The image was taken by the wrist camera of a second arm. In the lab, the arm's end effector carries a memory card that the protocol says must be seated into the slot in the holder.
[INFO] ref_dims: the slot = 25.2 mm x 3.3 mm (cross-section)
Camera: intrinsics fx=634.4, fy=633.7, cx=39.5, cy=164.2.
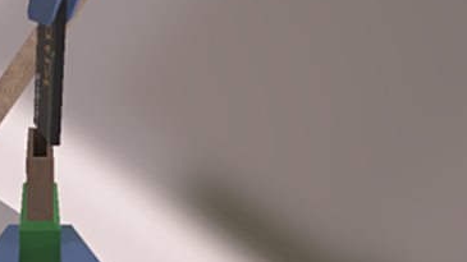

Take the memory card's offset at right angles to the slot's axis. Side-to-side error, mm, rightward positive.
1.3 mm

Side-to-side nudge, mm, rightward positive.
-1.3 mm

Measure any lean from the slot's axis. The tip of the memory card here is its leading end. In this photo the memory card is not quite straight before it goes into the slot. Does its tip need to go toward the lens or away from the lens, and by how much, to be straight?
Away from the lens, 2°

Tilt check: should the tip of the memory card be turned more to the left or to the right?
right

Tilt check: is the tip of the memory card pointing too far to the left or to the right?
left

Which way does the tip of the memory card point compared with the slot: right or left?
Left
